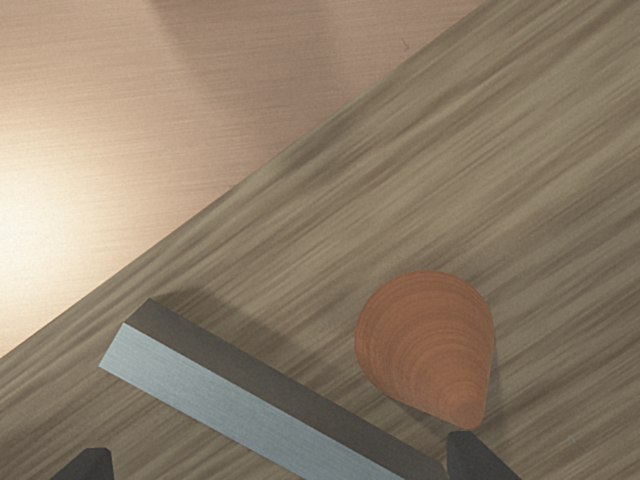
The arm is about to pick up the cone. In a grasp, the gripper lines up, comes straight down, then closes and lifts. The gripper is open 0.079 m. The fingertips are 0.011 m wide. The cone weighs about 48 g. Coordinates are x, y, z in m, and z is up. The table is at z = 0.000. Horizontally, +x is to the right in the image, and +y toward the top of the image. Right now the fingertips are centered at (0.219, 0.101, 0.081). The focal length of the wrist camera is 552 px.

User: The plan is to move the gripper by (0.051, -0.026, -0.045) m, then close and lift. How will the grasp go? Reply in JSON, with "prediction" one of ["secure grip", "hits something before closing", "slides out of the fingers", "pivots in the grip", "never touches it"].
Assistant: {"prediction": "never touches it"}
